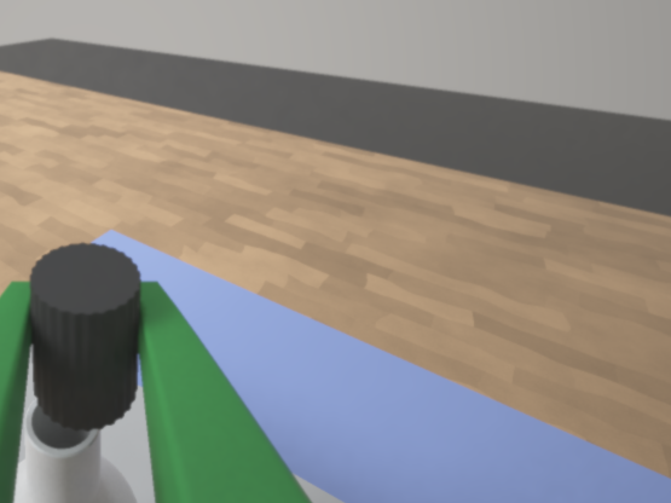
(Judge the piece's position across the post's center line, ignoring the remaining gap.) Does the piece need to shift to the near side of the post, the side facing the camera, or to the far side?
near
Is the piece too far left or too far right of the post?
right
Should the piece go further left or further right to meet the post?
left
